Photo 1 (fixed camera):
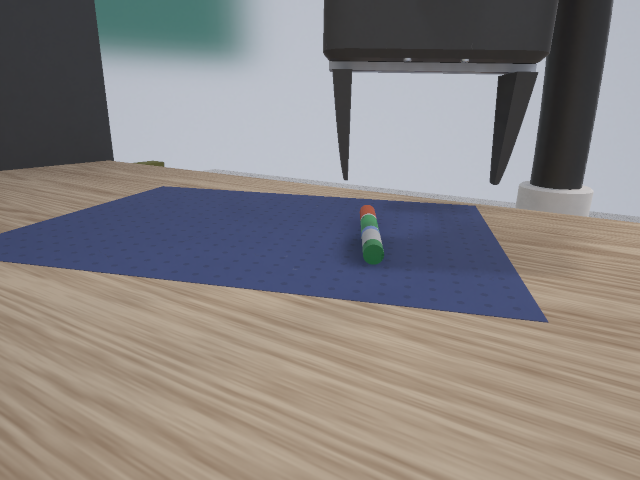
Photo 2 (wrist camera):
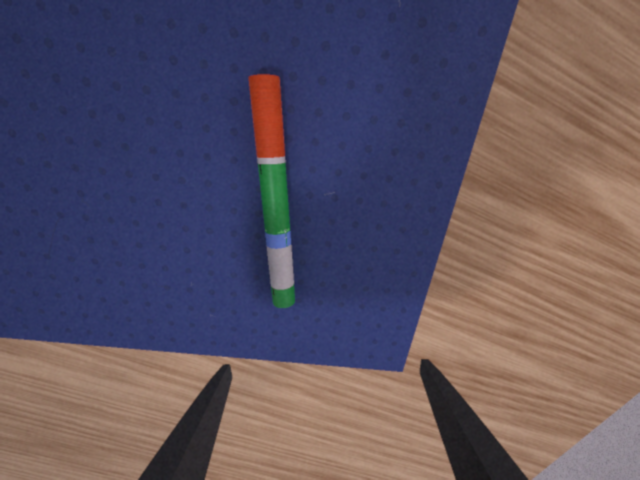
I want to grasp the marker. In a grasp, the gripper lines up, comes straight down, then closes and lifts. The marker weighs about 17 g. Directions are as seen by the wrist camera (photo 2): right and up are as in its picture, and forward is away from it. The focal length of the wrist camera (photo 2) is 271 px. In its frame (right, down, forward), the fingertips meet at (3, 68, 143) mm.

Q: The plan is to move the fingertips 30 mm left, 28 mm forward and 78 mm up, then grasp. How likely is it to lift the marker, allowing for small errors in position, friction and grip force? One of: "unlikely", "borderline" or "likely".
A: likely
